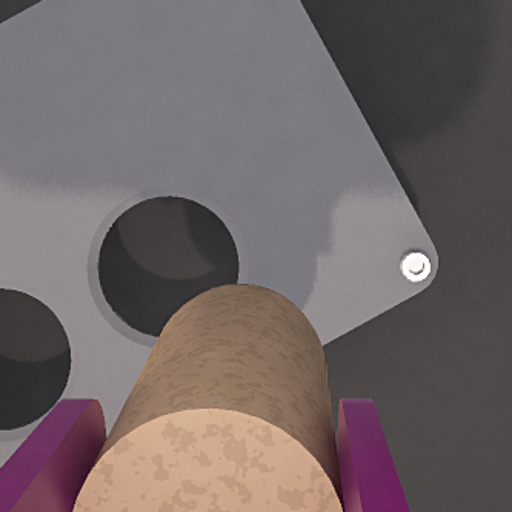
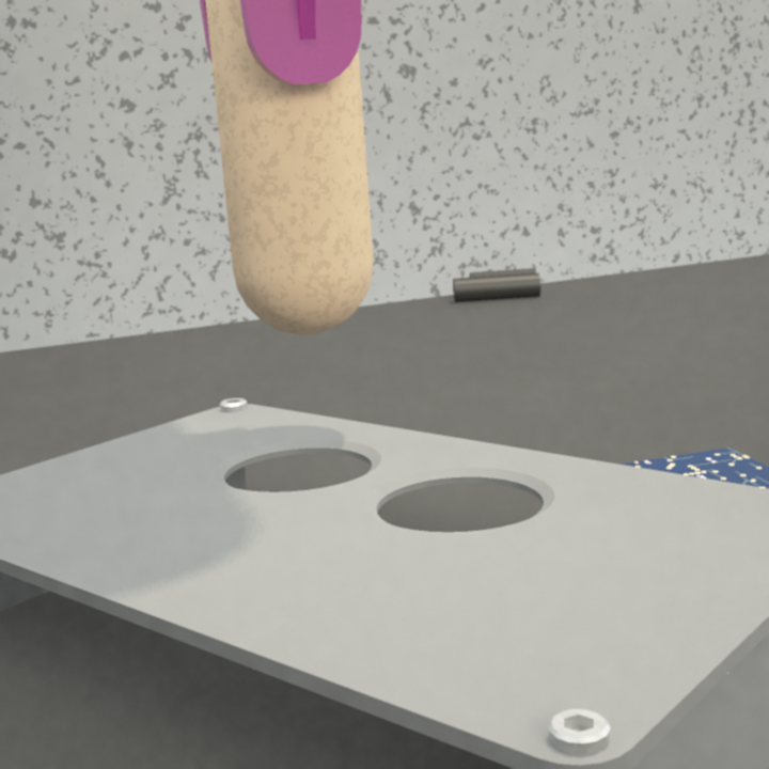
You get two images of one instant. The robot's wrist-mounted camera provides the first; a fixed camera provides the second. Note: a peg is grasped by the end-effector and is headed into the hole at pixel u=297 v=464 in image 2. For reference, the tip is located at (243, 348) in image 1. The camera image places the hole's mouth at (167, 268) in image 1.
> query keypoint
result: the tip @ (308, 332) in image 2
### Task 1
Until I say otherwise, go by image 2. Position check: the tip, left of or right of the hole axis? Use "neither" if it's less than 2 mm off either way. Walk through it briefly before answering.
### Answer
Tip at (308, 332), hole at (297, 464)
Gap along the axis ≈ 23.4 mm
Pushed straight in, it lands at (317, 436)
Its miss has a component of 22.2 px right
Scale that way ≈ 4.73 px/mm
Offset = 22.2 / 4.73 = 4.7 mm
Answer: Right

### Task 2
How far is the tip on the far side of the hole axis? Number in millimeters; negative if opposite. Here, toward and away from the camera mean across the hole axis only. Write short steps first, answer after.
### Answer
Image 2: tip at (308, 332), hole at (297, 464)
Image 1: tip at (243, 348), hole at (167, 268)
Let g be the gap along the axis, d the offset away from image 2's camera, and s the offset to the right in image 2
s ≈ 4.7 mm
In image 2 it looks 28.0 mm out along the axis: 0.95 g + 0.3 d = 28.0
In image 1 it looks 19.8 mm across the axis (right is positive): 0.96 d + 0.3 s = 19.8
Solving: g = 23.4 mm, d = 19.2 mm
Answer: 19.2
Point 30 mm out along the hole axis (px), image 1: (144, 304)
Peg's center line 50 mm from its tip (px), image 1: (222, 464)
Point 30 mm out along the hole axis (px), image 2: (284, 318)
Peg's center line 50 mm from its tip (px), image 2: (288, 92)
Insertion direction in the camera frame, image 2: [0.07, 0.97, 0.24]
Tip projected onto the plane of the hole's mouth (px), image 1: (249, 314)

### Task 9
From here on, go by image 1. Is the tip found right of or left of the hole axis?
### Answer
Right

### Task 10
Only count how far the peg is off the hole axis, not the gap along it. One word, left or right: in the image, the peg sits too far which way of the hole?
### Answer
right
